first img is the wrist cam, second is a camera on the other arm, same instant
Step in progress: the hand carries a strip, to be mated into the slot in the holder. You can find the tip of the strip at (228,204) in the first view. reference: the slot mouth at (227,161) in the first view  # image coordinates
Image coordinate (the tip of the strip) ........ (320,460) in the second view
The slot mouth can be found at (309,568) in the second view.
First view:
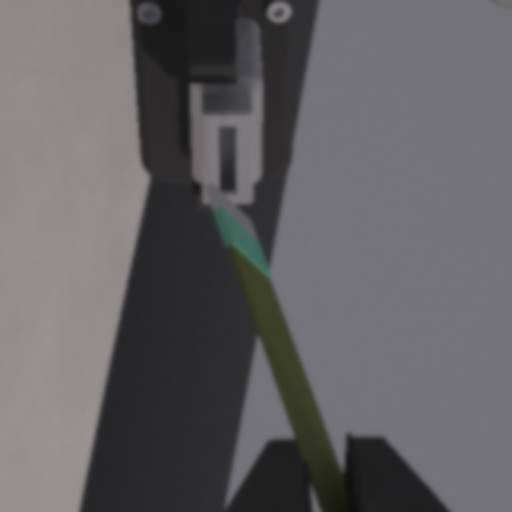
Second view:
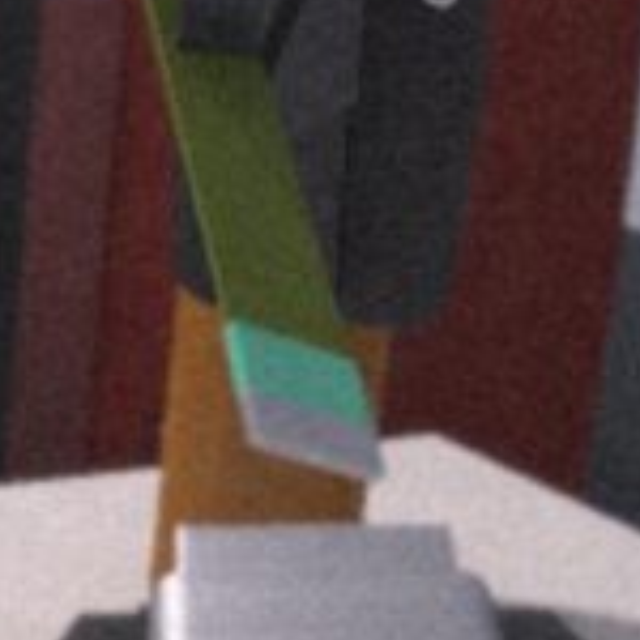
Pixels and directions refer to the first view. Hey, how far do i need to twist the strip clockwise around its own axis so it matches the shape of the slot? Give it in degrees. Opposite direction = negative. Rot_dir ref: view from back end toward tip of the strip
31
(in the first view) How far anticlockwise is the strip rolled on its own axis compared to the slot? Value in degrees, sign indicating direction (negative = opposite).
31
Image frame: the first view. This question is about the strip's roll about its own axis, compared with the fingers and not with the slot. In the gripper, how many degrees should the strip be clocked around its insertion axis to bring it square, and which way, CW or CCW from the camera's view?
30° CW
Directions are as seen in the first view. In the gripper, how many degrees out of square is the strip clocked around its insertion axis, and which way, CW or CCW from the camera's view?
30° CCW
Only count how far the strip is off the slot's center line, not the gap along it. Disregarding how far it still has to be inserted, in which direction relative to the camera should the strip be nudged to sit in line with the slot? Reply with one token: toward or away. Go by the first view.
away
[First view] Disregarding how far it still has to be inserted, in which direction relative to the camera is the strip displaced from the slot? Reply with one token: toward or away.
toward
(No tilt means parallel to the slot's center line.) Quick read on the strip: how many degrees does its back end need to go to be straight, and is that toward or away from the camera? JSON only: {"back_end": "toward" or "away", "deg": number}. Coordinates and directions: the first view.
{"back_end": "toward", "deg": 9}
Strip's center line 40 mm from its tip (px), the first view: (325,473)
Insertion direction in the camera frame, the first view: [-0.02, -0.69, 0.72]
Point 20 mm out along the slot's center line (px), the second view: (287,382)
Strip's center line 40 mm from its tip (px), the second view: (213,66)
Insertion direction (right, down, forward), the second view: [0.00, 0.50, -0.87]
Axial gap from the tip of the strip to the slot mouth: 11.0 mm
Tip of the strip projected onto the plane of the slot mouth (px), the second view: (335,567)
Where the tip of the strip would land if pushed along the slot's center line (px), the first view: (227,152)
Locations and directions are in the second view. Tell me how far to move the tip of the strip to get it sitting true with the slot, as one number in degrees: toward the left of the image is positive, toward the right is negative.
6°
